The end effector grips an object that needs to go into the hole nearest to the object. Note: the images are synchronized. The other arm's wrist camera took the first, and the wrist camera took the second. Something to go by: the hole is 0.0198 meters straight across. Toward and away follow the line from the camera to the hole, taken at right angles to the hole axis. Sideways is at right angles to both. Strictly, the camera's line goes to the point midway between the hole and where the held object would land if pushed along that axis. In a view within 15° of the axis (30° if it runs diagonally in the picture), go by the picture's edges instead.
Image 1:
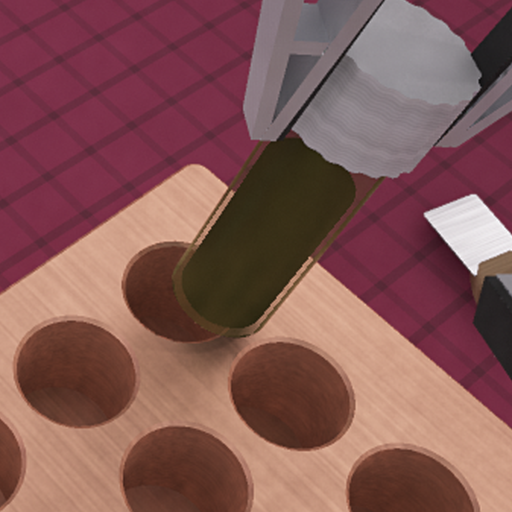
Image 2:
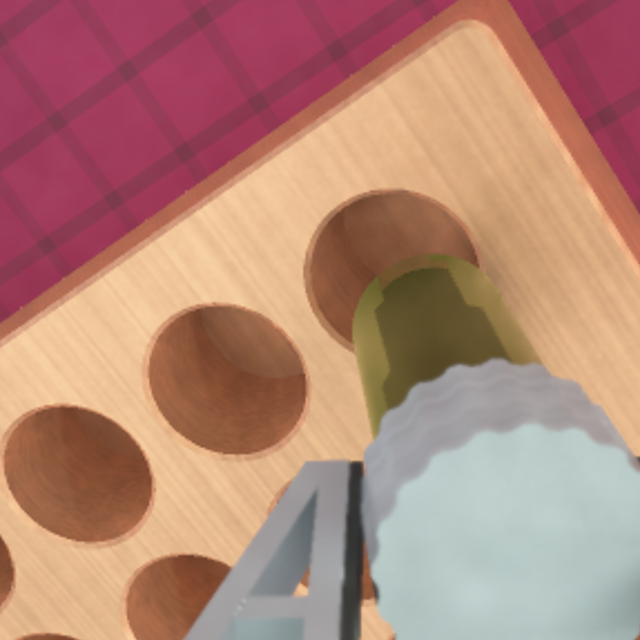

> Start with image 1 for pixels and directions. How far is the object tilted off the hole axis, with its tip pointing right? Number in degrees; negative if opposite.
-9
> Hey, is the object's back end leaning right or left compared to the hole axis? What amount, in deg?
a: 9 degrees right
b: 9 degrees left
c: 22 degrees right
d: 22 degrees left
a
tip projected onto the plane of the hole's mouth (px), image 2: (432, 315)
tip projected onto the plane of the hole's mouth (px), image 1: (212, 310)
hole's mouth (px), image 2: (393, 279)
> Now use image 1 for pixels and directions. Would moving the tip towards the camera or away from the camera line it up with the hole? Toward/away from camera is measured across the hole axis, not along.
away
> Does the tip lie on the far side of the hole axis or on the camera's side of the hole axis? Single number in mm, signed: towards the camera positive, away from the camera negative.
+1
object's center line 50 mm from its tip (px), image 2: (507, 525)
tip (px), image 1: (218, 297)
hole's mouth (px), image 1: (182, 290)
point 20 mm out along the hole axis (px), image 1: (208, 222)
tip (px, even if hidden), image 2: (429, 327)
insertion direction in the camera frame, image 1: [-0.06, 0.56, 0.83]
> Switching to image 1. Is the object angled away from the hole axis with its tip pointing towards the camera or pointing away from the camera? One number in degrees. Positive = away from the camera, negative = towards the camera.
-10
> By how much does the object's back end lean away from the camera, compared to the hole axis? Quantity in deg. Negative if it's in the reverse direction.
+10
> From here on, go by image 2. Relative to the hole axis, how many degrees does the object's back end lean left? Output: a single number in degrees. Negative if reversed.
-11
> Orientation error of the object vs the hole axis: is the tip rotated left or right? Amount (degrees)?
left, 11 degrees
